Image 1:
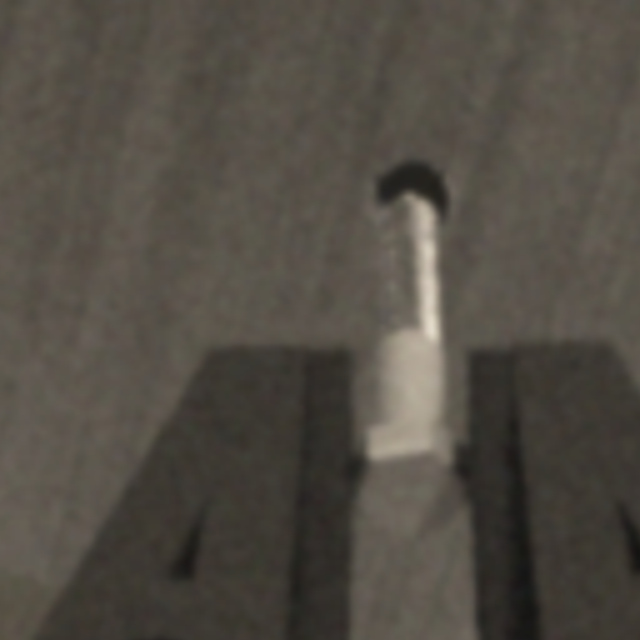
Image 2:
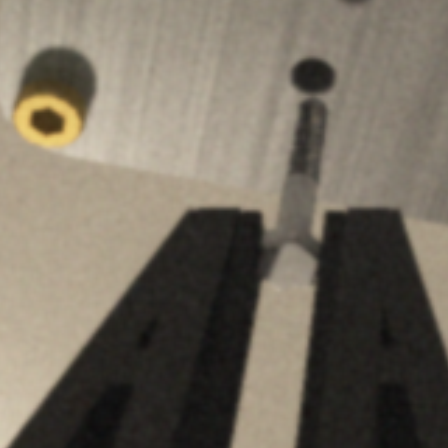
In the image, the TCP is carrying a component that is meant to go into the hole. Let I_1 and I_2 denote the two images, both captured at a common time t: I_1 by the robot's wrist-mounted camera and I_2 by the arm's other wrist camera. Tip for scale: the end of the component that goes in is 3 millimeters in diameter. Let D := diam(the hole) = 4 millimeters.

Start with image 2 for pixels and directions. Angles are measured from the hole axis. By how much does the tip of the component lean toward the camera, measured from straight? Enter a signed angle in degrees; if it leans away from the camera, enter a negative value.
-7°
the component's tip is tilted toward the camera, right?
no
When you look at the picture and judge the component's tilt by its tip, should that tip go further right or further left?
The tip should go further left.
